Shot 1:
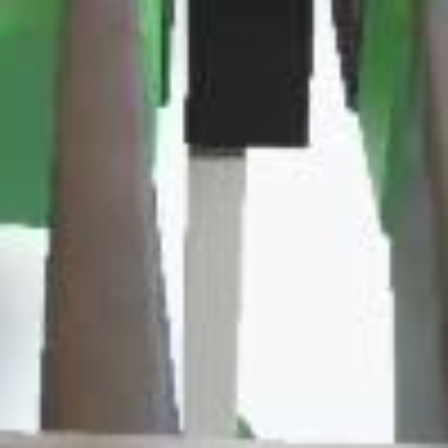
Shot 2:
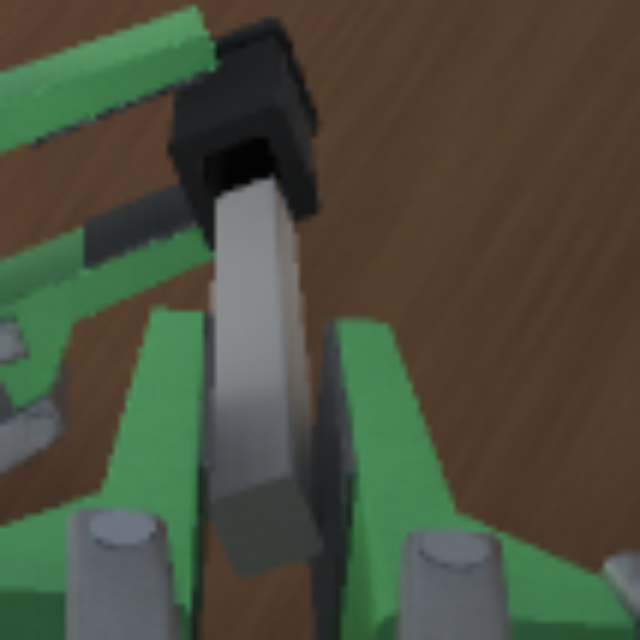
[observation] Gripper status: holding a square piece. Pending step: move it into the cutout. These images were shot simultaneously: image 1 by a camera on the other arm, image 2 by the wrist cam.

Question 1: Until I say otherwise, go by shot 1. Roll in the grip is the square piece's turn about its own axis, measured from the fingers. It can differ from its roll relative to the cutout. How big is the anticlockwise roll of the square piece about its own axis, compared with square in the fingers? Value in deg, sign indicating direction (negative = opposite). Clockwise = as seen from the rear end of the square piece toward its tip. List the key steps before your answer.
Across its tip, its midline runs from (187, 140) to (246, 142)
Square in the fingers, that would run from (189, 147) to (243, 135)
So it's rolled about 25° anticlockwise
So: 25
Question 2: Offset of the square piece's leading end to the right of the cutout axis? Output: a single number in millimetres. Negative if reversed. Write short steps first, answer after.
Tip at (216, 141), cutout at (244, 114)
Gap along the axis ≈ 4.6 mm
Pushed straight in, it lands at (217, 112)
Its miss has a component of 27.0 px to the left
Scale that way ≈ 7.21 px/mm
Offset = 27.0 / 7.21 = 3.7 mm
So: -3.7
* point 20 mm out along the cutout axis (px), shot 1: (239, 236)
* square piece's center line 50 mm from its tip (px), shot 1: (208, 426)
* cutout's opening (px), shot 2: (244, 179)
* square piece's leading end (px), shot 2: (255, 214)
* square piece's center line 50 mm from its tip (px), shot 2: (260, 373)
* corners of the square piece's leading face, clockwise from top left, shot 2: (214, 197), (273, 175), (295, 231), (237, 252)
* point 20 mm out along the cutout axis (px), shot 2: (244, 230)
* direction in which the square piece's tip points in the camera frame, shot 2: [0.03, -0.40, 0.92]
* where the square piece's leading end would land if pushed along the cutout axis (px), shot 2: (255, 203)
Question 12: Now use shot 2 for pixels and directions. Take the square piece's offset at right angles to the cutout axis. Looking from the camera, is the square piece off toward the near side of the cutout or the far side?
Far side
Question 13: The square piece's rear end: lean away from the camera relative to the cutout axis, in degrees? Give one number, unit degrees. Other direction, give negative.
0
